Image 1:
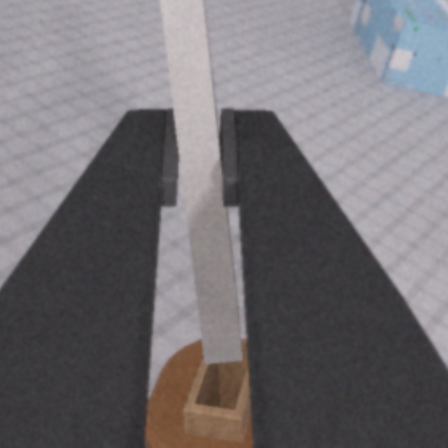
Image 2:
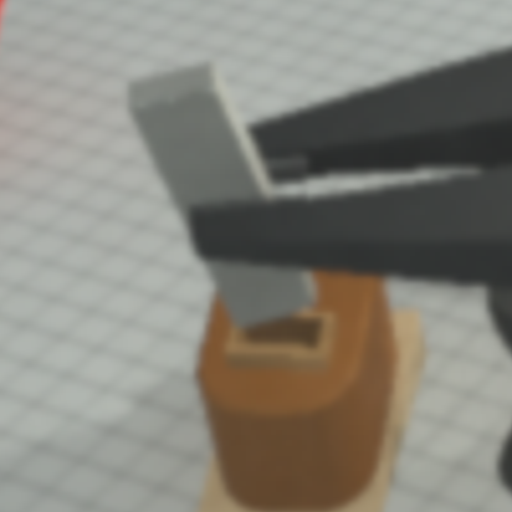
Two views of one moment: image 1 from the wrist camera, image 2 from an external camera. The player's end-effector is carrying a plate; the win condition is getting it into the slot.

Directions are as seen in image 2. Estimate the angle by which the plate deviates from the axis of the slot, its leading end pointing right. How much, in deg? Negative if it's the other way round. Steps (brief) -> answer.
Leading end at (275, 304)
50 mm back along its center line: (207, 162)
If it were straight, that would be at (240, 142)
The difference has a component of 35.9 px left
At about 5.37 px/mm, that's 35.9 / 5.37 = 6.7 mm
Its back end leans asin(6.7 / 50) = 8° that way, so its leading end points right
Answer: 8
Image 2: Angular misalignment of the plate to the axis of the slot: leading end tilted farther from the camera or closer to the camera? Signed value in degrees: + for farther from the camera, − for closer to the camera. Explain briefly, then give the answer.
If it were straight, the plate would be seen about 39° from end-on
It's seen about 37° from end-on
Its back end leans 39 - 37 = 2° closer to the camera, so its leading end points farther from the camera
Answer: 2
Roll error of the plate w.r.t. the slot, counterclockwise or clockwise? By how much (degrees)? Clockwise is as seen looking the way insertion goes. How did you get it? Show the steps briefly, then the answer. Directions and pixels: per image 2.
Across its leading end, its midline runs from (235, 315) to (314, 294)
Matched to the slot, that would run from (236, 306) to (314, 303)
So it's rolled about 14° counterclockwise
Answer: Counterclockwise, 14 degrees
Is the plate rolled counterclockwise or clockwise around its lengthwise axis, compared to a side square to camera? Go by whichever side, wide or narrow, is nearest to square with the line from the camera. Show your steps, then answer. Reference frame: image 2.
Across its leading end, its midline runs from (235, 315) to (314, 294)
Square to the camera, that would run from (237, 324) to (312, 284)
So it's rolled about 17° clockwise
Answer: Clockwise
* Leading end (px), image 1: (223, 336)
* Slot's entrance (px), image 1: (225, 372)
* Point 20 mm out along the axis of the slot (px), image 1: (221, 283)
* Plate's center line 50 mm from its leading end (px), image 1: (192, 75)
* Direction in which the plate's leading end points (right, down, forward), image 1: [0.11, 0.97, 0.22]
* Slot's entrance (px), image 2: (279, 331)
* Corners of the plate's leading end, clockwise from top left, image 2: (234, 301), (313, 280), (316, 307), (236, 329)
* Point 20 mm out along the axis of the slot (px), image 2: (265, 269)
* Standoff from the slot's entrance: 8.6 mm
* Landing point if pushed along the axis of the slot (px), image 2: (280, 331)
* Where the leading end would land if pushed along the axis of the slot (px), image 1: (224, 373)
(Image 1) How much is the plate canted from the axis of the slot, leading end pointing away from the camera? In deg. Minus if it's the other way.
-7
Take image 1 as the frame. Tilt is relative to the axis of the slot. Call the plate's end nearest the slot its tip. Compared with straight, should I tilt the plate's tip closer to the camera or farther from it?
Farther from the camera.
